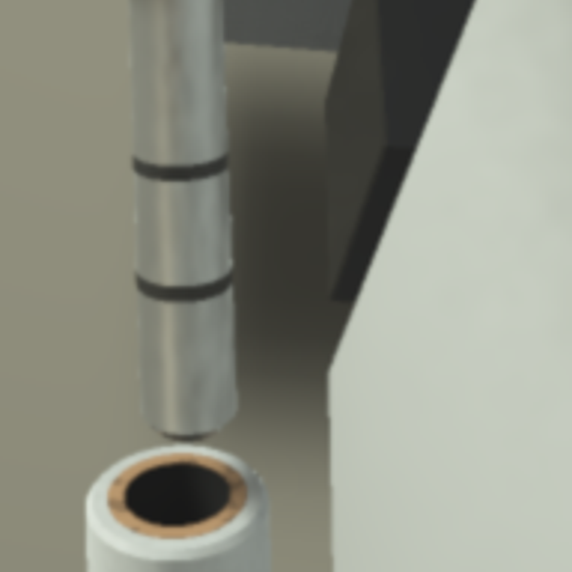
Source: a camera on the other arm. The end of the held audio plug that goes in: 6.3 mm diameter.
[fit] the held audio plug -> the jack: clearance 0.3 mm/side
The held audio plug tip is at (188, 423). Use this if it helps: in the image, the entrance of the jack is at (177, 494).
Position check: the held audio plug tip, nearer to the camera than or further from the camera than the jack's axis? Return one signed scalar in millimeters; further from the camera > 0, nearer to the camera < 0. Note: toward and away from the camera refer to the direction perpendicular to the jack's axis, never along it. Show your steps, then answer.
Tip at (188, 423), jack at (177, 494)
Gap along the axis ≈ 4.0 mm
Pushed straight in, it lands at (190, 486)
Its miss has a component of 7.1 px further from the camera
Scale that way ≈ 9.23 px/mm
Offset = 7.1 / 9.23 = 0.8 mm
Answer: 0.8
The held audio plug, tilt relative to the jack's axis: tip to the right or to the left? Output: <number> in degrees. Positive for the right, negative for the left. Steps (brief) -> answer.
Tip at (188, 423)
20 mm back along its center line: (179, 111)
If it were straight, that would be at (179, 112)
The difference has a component of 0.3 px to the left
At about 14.97 px/mm, that's 0.3 / 14.97 = 0.0 mm
Its back end leans asin(0.0 / 20) = 0° that way
Answer: 0
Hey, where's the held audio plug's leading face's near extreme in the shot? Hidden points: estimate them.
(189, 441)
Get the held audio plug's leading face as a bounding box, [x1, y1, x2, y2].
[155, 405, 222, 441]
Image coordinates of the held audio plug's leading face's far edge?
(188, 405)
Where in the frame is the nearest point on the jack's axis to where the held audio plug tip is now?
(175, 430)
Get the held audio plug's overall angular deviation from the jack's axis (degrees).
0 degrees
